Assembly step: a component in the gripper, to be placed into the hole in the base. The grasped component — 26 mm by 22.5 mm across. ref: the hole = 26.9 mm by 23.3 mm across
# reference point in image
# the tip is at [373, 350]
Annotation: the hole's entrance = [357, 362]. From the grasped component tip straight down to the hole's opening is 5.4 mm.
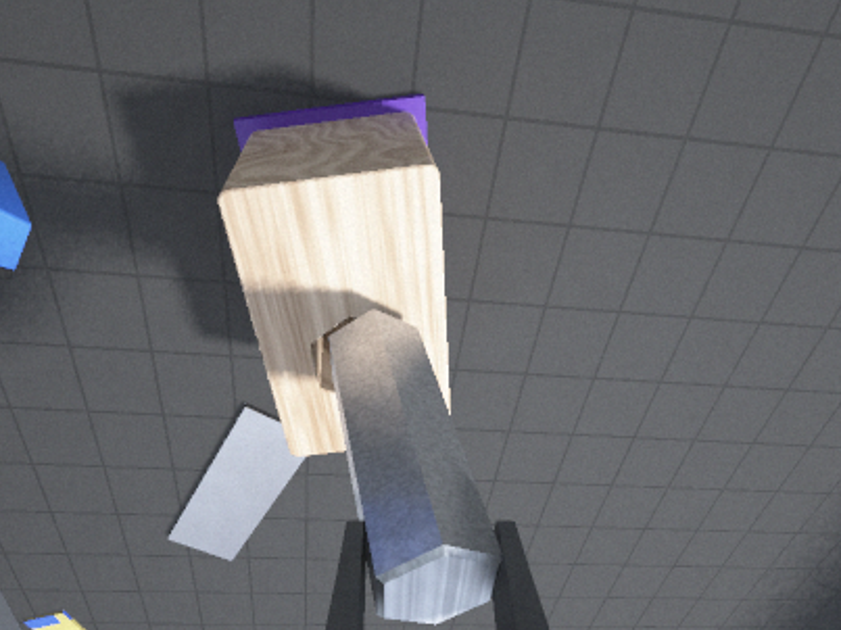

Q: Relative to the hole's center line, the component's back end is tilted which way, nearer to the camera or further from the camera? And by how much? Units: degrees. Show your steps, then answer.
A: Tip at [373, 350]
50 mm back along its center line: [412, 494]
If it were straight, that would be at [383, 477]
The difference has a component of 20.6 px further from the camera
At about 3.68 px/mm, that's 20.6 / 3.68 = 5.6 mm
Its back end leans asin(5.6 / 50) = 6° that way, so its tip points nearer to the camera
Answer: further, 6°
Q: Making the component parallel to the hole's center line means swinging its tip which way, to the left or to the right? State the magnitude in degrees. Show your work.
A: Tip at [373, 350]
50 mm back along its center line: [412, 494]
If it were straight, that would be at [383, 477]
The difference has a component of 29.4 px to the right
At about 4.98 px/mm, that's 29.4 / 4.98 = 5.9 mm
Its back end leans asin(5.9 / 50) = 7° that way, so its tip points to the left
Answer: right, 7°
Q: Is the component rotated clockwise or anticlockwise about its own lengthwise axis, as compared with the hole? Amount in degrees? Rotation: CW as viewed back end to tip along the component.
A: clockwise, 5°
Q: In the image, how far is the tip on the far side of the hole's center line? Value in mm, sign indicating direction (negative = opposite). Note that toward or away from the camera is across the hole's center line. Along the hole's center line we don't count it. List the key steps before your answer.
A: Tip at [373, 350], hole at [357, 362]
Gap along the axis ≈ 5.4 mm
Pushed straight in, it lands at [372, 340]
Its miss has a component of 21.5 px nearer to the camera
Scale that way ≈ 3.3 px/mm
Offset = 21.5 / 3.3 = 6.5 mm
Answer: -6.5
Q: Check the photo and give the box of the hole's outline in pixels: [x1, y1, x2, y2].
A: [311, 319, 401, 401]
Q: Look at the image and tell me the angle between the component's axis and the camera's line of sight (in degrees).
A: 36°
